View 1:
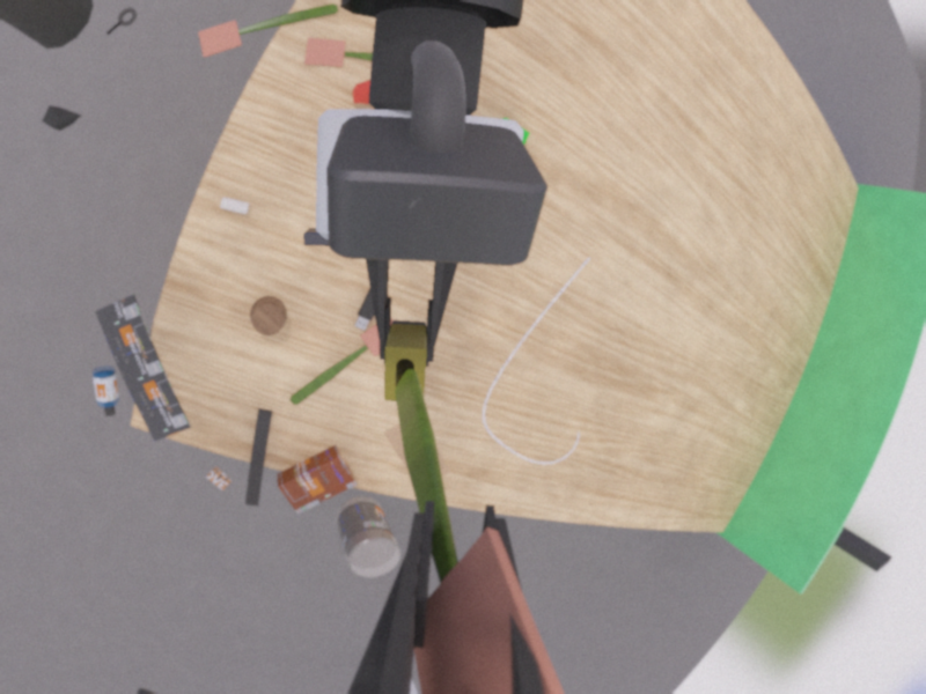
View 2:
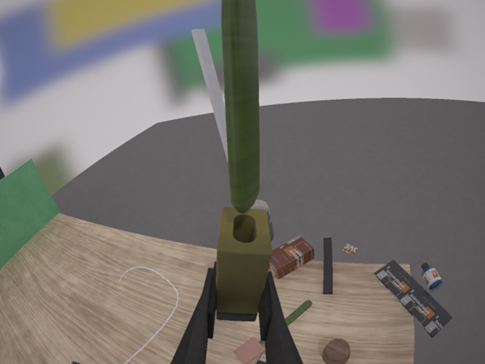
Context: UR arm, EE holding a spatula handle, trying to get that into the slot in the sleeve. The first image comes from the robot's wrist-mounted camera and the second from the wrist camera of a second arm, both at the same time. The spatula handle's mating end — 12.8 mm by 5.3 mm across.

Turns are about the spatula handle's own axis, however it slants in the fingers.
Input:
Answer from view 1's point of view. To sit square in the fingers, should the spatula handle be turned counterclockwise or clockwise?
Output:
counterclockwise

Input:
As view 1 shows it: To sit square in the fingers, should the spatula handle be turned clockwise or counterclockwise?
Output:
counterclockwise
